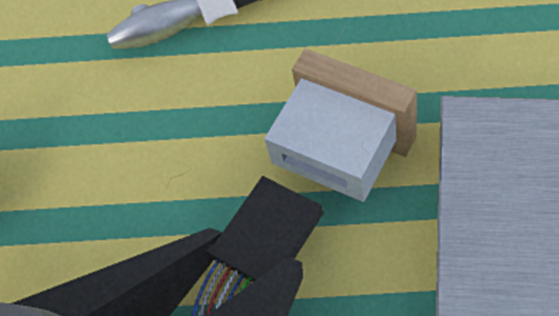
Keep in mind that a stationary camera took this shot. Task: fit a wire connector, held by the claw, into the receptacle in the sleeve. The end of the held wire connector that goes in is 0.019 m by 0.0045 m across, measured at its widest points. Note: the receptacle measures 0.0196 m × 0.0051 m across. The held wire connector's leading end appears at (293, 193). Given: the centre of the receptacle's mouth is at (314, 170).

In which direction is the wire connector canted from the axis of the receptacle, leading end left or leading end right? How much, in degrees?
Right, 4.1°
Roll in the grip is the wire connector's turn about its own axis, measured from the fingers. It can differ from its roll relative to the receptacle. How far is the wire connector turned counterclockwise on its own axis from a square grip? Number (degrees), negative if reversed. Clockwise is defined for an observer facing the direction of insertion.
-7.3
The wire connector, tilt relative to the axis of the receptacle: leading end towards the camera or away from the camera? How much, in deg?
Towards, 3.7°
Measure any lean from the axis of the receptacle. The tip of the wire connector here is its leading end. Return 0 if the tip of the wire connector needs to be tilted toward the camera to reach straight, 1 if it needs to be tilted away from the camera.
1
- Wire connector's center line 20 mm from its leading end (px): (250, 257)
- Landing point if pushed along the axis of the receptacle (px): (306, 171)
